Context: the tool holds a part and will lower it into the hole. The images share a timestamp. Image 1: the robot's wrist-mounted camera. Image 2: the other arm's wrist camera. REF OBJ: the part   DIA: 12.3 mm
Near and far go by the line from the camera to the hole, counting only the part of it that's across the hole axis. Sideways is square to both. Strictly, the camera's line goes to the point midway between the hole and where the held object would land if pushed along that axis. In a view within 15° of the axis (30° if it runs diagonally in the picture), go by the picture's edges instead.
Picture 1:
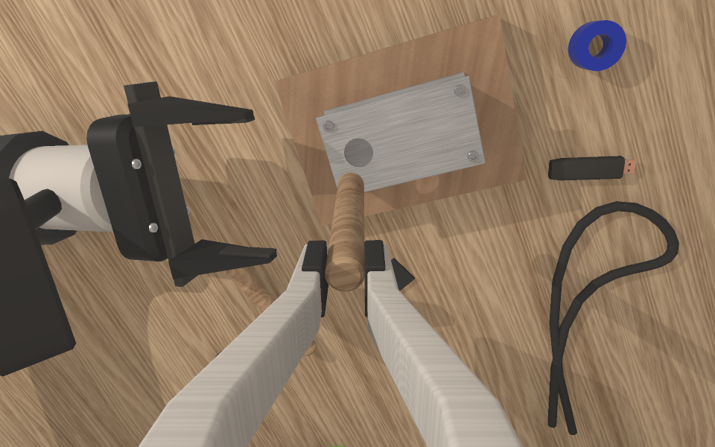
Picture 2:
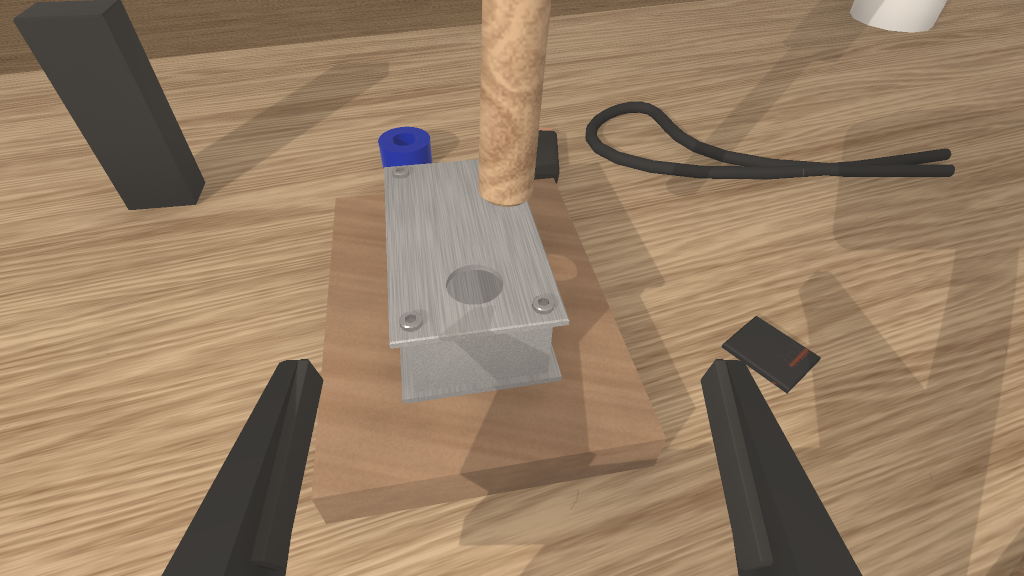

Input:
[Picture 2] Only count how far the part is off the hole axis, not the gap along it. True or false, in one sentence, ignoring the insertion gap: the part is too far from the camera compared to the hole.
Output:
False, it is not too far from the camera.
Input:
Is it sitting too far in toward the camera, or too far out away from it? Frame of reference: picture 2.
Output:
Too far in toward the camera
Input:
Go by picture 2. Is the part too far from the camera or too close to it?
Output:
Too close to the camera, by 1.6 mm.
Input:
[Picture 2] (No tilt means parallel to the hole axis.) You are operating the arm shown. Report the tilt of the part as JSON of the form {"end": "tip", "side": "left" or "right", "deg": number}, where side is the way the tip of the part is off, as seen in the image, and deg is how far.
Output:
{"end": "tip", "side": "left", "deg": 3}
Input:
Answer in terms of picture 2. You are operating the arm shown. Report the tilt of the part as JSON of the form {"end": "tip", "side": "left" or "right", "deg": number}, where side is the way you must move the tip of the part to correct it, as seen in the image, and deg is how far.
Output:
{"end": "tip", "side": "right", "deg": 3}
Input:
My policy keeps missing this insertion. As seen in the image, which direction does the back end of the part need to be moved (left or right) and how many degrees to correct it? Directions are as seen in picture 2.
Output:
Left, 3 degrees
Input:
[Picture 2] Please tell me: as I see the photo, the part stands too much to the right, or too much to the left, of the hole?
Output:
Too much to the right
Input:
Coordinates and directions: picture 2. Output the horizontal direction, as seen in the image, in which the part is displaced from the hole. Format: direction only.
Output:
right
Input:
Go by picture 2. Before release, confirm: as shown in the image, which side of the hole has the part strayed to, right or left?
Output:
Right
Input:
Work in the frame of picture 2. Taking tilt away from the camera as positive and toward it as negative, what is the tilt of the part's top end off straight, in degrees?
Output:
+5°
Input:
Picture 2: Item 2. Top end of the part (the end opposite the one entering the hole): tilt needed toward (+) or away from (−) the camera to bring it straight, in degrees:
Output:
5°
